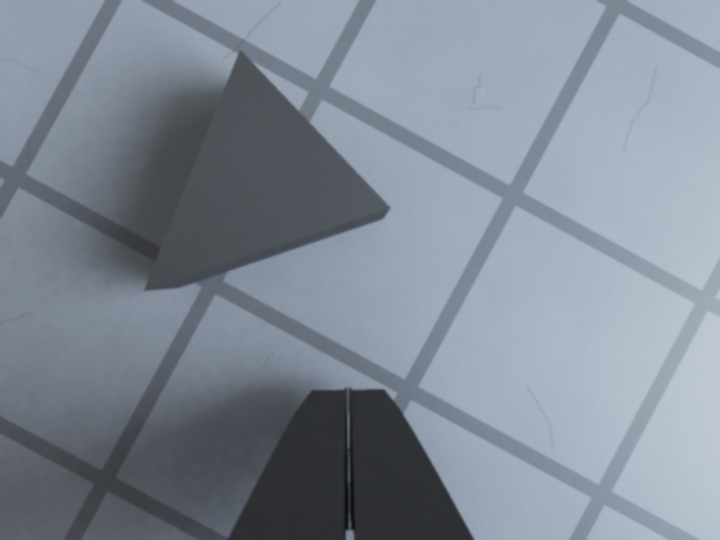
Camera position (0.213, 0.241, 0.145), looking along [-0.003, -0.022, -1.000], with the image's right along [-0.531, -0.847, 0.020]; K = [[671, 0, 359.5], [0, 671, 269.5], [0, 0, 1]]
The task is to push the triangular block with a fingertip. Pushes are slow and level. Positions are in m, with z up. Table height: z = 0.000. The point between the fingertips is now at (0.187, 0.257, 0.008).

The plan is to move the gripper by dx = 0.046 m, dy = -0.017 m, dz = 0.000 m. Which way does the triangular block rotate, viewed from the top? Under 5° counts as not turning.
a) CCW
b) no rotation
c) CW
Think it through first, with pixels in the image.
The push goes from (348, 422) to (300, 184).
In the image, it goes mostly up.
The center of mass is at (266, 190).
The push's line passes right of the center of mass.
Pushing up, right of the center of mass, turns it counterclockwise.
Answer: a

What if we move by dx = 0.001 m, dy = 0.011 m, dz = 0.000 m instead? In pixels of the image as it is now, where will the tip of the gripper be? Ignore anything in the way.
(300, 448)
